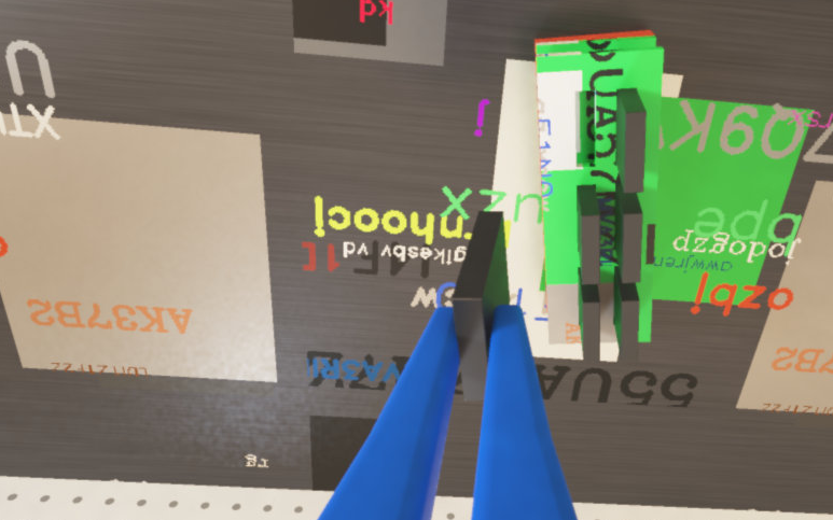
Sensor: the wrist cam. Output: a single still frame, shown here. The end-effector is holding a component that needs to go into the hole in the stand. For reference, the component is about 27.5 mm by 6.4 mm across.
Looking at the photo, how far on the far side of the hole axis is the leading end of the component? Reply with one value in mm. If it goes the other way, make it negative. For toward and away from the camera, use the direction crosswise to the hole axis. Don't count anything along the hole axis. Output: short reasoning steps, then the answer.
Leading end at [495, 257], hole at [585, 129]
Gap along the axis ≈ 74.0 mm
Pushed straight in, it lands at [505, 151]
Its miss has a component of 17.8 px away from the camera
Scale that way ≈ 2.66 px/mm
Offset = 17.8 / 2.66 = 6.7 mm
=> 6.7

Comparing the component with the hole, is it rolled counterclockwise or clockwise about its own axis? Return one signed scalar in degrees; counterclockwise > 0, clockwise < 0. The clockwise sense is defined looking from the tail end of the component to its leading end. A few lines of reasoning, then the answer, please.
Across its leading end, its midline runs from [483, 257] to [507, 257]
Matched to the hole, that would run from [483, 257] to [507, 257]
So it's rolled about 0°
=> 0

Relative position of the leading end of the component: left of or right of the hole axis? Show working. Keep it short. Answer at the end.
Leading end at [495, 257], hole at [585, 129]
Gap along the axis ≈ 74.0 mm
Pushed straight in, it lands at [505, 151]
Its miss has a component of 81.0 px left
Scale that way ≈ 2.83 px/mm
Offset = 81.0 / 2.83 = 28.6 mm
=> Left
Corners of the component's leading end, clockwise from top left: [478, 210], [503, 210], [510, 300], [487, 300]
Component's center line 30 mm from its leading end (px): [479, 324]
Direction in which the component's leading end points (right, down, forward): [0.12, -0.49, 0.86]
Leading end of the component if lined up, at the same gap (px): [604, 230]
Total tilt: 4°
